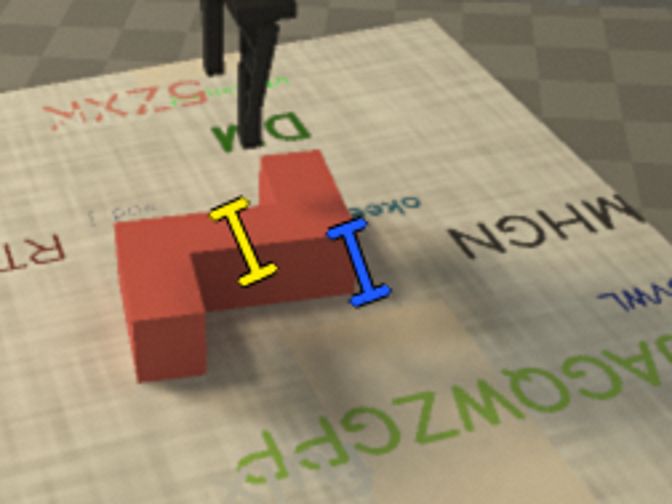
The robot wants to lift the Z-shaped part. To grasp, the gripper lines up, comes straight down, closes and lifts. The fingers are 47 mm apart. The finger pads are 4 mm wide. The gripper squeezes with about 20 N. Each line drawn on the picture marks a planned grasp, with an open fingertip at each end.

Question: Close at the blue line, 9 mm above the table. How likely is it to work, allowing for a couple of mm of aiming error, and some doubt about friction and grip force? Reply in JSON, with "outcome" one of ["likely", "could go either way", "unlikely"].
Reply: {"outcome": "unlikely"}
